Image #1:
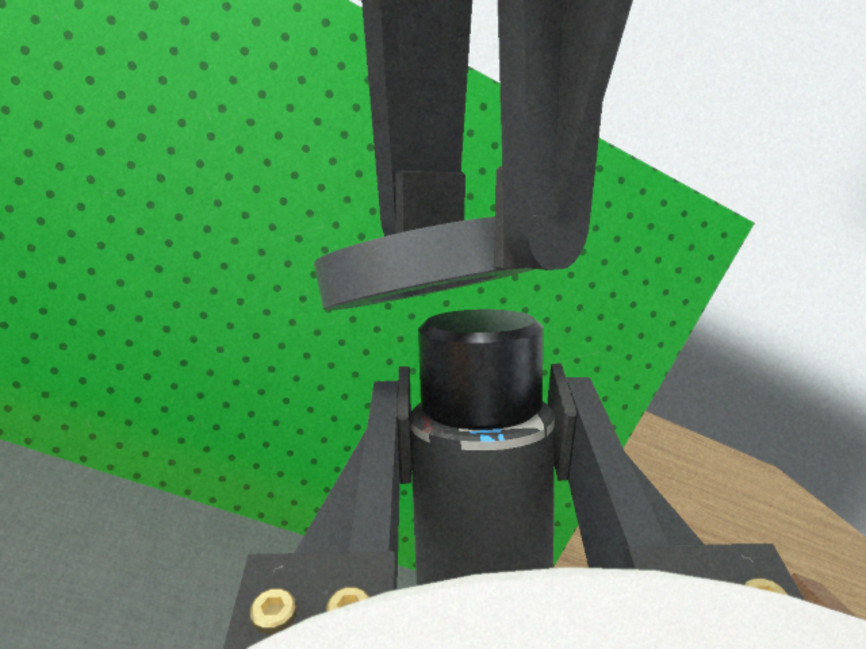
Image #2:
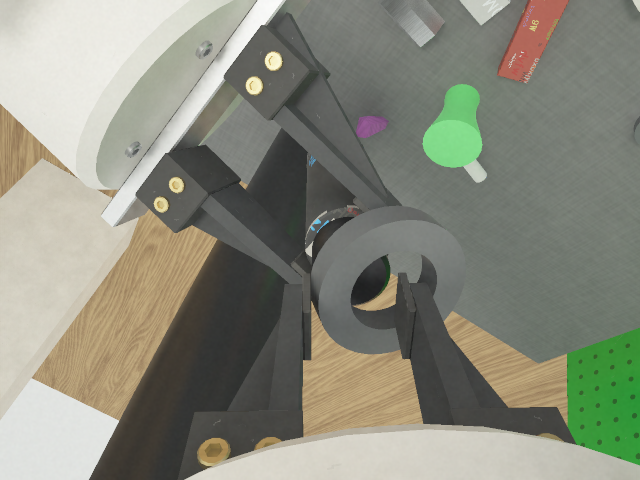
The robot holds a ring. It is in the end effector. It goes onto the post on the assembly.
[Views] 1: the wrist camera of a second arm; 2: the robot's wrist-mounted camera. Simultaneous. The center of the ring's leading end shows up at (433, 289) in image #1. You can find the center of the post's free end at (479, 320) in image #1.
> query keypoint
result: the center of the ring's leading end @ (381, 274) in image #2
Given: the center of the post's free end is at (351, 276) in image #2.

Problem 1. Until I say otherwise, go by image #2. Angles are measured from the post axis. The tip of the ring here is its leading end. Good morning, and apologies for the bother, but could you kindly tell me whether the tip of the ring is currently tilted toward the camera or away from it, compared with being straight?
Toward
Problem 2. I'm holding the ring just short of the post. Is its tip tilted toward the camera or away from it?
Toward the camera.
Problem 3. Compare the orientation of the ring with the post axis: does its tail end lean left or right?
right
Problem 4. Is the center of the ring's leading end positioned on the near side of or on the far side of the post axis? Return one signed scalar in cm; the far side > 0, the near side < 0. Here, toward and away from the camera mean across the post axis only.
-0.24
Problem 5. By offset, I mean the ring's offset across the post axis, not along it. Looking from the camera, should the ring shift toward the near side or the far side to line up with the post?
Far side
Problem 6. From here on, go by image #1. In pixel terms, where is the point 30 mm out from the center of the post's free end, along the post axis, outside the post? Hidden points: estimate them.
(476, 136)
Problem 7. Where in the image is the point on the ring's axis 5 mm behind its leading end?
(427, 260)
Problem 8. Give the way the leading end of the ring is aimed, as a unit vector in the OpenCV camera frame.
[0.20, 0.98, 0.01]
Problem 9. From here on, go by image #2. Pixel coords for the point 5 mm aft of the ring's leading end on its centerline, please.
(389, 284)
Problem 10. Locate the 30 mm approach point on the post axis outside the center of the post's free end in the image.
(361, 351)
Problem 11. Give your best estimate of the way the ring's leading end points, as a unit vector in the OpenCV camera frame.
[-0.28, -0.46, 0.84]
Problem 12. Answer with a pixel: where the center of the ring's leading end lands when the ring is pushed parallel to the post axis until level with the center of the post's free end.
(379, 263)
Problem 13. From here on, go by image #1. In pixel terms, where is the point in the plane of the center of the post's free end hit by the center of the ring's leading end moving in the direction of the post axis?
(434, 318)
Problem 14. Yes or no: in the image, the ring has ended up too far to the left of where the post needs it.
Yes
